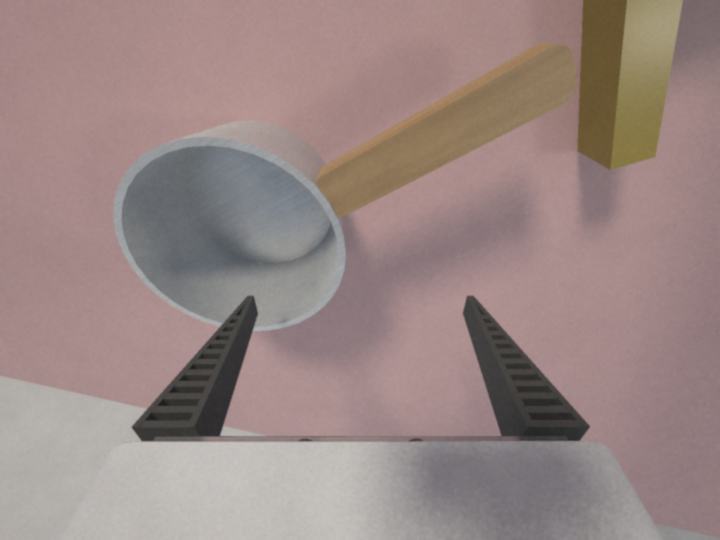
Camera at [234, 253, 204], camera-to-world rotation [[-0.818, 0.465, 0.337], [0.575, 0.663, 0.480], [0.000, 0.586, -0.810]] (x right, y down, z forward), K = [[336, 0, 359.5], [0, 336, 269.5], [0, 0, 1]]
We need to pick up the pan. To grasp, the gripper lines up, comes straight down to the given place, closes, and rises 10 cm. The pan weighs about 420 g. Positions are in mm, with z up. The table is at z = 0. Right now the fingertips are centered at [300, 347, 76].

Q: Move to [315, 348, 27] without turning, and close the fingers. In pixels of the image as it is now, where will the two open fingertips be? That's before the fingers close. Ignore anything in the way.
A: [259, 266] and [424, 265]

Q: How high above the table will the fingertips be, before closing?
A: 27 mm

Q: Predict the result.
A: It swings in the fingers, since they grip too far from its center of mass.
